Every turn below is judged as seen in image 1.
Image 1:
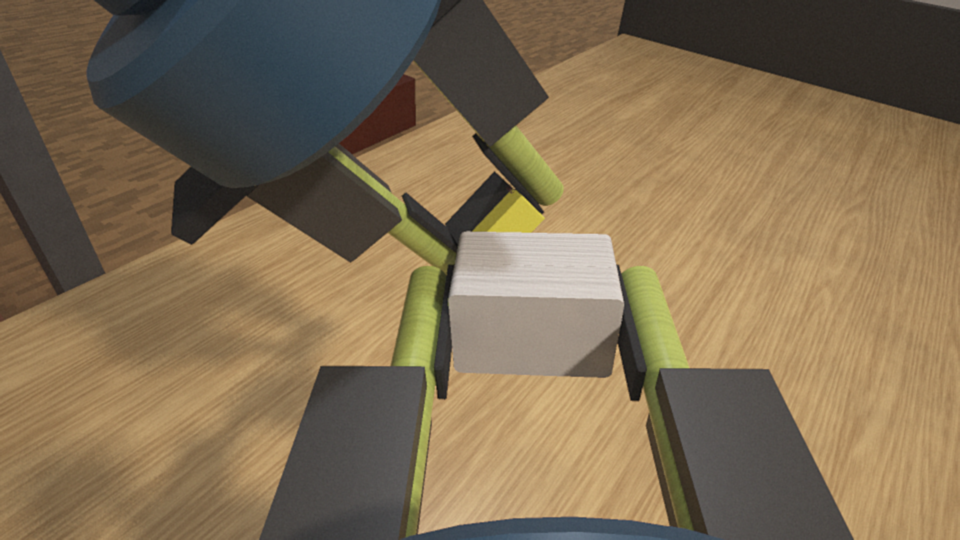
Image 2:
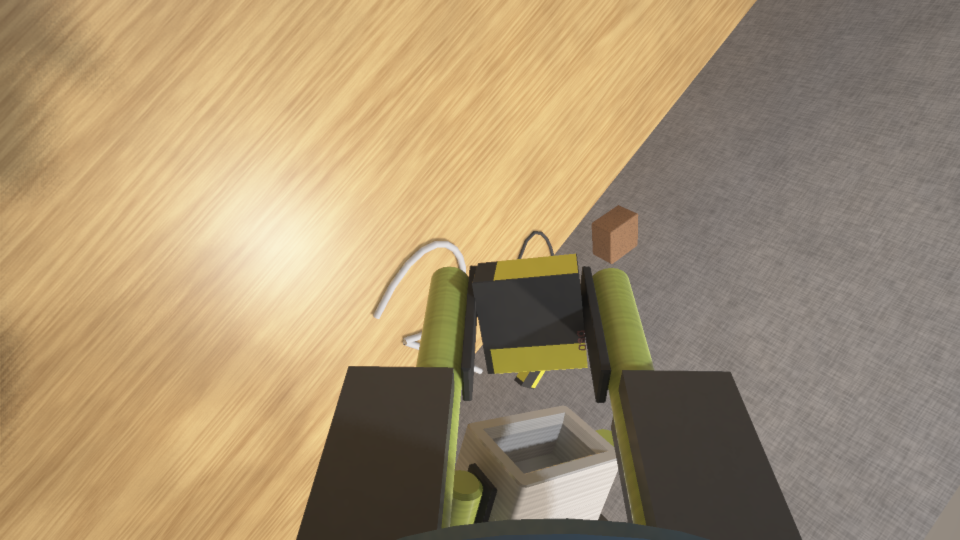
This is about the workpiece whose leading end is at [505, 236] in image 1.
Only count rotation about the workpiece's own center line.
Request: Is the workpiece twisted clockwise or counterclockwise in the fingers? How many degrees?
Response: 4° counterclockwise
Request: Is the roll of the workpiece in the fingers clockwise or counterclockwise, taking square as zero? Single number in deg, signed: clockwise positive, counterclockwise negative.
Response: -4
